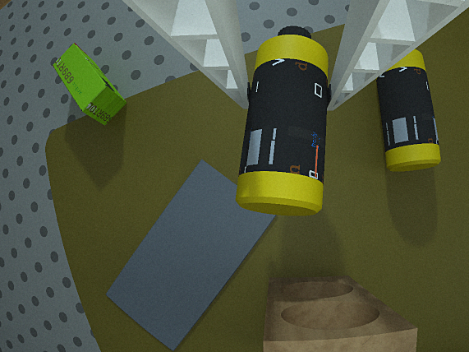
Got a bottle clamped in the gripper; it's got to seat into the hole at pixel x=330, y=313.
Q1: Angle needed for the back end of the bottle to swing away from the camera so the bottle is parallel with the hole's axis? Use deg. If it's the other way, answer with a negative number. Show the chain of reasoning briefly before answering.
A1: If it were straight, the bottle would be seen about 91° from end-on
It's seen about 98° from end-on
Its back end leans 98 - 91 = 7° away from the camera, so its leading end points toward the camera
Answer: -7
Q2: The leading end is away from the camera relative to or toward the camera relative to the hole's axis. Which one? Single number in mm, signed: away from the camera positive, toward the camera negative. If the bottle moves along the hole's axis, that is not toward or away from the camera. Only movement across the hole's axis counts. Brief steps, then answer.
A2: Leading end at x=278, y=210, hole at x=330, y=313
Gap along the axis ≈ 42.6 mm
Pushed straight in, it lands at x=277, y=308
Its miss has a component of 5.2 px away from the camera
Scale that way ≈ 0.71 px/mm
Offset = 5.2 / 0.71 = 7.3 mm
Answer: +7.3
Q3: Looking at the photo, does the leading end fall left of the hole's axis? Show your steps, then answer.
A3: Leading end at x=278, y=210, hole at x=330, y=313
Gap along the axis ≈ 42.6 mm
Pushed straight in, it lands at x=277, y=308
Its miss has a component of 52.6 px left
Scale that way ≈ 2.48 px/mm
Offset = 52.6 / 2.48 = 21.2 mm
Answer: Yes
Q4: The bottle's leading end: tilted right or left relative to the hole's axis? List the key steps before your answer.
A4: Leading end at x=278, y=210
50 mm back along its center line: x=288, y=103
If it were straight, that would be at x=278, y=97
The difference has a component of 8.8 px right
At about 2.17 px/mm, that's 8.8 / 2.17 = 4.1 mm
Its back end leans asin(4.1 / 50) = 5° that way, so its leading end points left
Answer: Left
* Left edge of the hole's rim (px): x=281, y=313
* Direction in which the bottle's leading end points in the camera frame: [-0.09, 0.91, -0.40]
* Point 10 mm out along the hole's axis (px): x=330, y=290
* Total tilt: 9 deg
